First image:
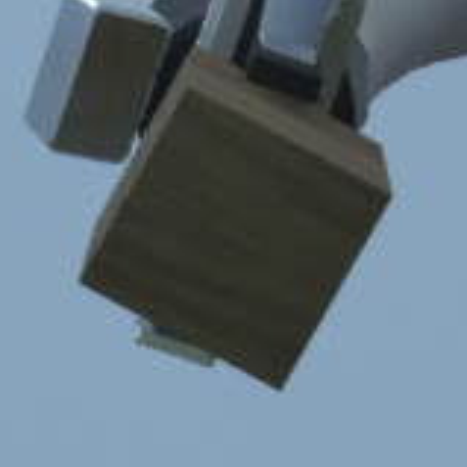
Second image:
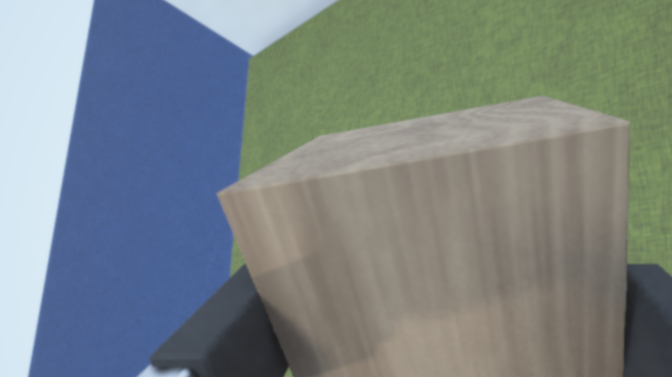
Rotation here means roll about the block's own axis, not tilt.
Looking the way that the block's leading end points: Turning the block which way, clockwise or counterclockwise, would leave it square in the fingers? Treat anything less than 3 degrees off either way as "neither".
clockwise

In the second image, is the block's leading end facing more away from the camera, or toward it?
away

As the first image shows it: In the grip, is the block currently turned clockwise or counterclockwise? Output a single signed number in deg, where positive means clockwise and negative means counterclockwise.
10

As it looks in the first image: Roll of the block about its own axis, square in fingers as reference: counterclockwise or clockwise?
clockwise
